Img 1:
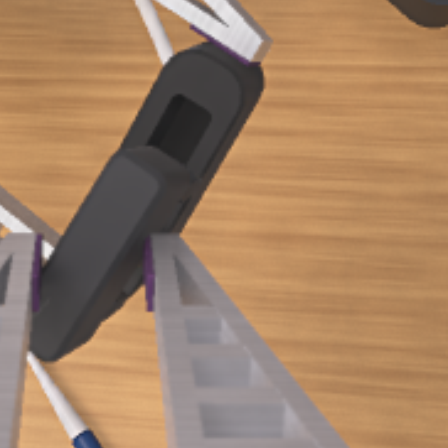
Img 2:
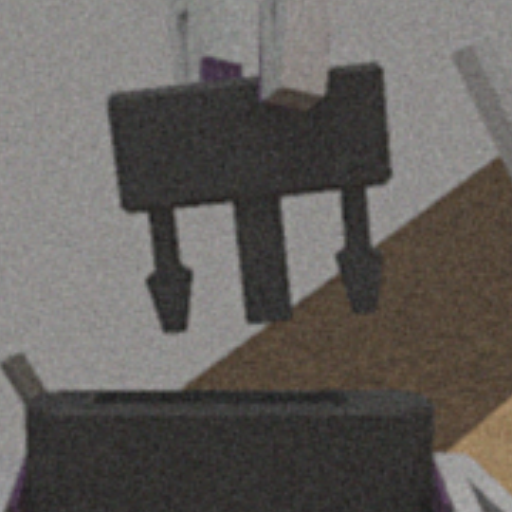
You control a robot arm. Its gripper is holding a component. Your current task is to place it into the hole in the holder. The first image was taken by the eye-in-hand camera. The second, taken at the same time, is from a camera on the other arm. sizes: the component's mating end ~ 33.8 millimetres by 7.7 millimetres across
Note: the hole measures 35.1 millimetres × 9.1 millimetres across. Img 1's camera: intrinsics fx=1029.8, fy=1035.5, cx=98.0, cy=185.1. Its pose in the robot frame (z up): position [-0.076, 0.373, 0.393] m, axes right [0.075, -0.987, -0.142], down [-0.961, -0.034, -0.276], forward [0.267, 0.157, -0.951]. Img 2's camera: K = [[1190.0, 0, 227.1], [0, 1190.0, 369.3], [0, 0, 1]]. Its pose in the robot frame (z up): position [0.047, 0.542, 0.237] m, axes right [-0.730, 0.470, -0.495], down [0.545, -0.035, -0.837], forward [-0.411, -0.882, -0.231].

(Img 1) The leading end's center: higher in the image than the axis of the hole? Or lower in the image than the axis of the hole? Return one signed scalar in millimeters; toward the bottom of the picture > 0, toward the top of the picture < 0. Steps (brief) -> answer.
Leading end at [145, 234], hole at [153, 177]
Gap along the axis ≈ 10.7 mm
Pushed straight in, it lands at [160, 221]
Its miss has a component of 42.9 px toward the bottom of the picture
Scale that way ≈ 4.84 px/mm
Offset = 42.9 / 4.84 = 8.9 mm
=> +8.9
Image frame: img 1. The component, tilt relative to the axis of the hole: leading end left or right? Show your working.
Leading end at [145, 234]
30 mm back along its center line: [91, 256]
If it were straight, that would be at [95, 282]
The difference has a component of 4.6 px left
At about 5.74 px/mm, that's 4.6 / 5.74 = 0.8 mm
Its tail end leans asin(0.8 / 30) = 2° that way, so its leading end points right
=> right
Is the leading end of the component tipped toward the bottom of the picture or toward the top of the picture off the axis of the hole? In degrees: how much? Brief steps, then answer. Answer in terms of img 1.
Leading end at [145, 234]
30 mm back along its center line: [91, 256]
If it were straight, that would be at [95, 282]
The difference has a component of 25.1 px toward the top of the picture
At about 5.8 px/mm, that's 25.1 / 5.8 = 4.3 mm
Its tail end leans asin(4.3 / 30) = 8° that way, so its leading end points toward the bottom of the picture
=> down, 8°
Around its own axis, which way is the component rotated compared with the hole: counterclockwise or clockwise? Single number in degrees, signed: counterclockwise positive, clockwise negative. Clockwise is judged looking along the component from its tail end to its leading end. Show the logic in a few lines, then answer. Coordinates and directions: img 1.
Across its leading end, its midline runs from [129, 223] to [161, 246]
Matched to the hole, that would run from [129, 223] to [162, 246]
So it's rolled about 2° clockwise
=> -2
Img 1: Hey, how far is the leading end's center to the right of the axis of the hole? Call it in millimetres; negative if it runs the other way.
+1.6
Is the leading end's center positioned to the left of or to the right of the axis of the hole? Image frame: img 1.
right
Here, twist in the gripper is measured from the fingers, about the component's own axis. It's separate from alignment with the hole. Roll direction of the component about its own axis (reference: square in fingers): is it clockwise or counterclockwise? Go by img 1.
clockwise
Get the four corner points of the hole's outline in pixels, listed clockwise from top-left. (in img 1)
[175, 90], [215, 114], [131, 259], [95, 236]
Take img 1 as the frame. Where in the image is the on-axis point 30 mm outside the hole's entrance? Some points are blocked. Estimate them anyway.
[106, 213]
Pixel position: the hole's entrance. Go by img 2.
[220, 398]
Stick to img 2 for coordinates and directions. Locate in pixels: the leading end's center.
[269, 318]
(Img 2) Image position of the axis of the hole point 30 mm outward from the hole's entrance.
[220, 181]
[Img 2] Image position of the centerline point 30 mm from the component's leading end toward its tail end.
[246, 105]
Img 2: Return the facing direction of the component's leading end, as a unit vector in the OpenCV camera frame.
[0.11, 0.96, 0.24]
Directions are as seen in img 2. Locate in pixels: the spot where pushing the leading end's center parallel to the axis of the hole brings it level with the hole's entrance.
[269, 391]
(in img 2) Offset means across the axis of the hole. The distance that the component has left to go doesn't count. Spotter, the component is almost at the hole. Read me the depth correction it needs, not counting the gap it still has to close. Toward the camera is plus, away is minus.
+5.7 mm
